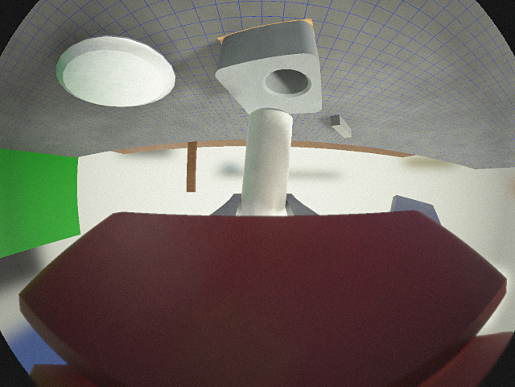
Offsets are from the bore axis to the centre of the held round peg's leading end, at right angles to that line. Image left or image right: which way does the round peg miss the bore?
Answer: Image left

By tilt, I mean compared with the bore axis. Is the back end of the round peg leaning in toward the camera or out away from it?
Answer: away

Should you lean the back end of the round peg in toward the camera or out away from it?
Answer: toward

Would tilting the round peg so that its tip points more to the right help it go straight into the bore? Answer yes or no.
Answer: no

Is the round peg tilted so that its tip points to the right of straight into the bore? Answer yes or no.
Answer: yes

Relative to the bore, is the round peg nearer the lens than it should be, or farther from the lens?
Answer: Nearer

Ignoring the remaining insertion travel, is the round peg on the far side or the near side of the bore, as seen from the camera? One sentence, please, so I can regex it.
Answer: It is on the near side.
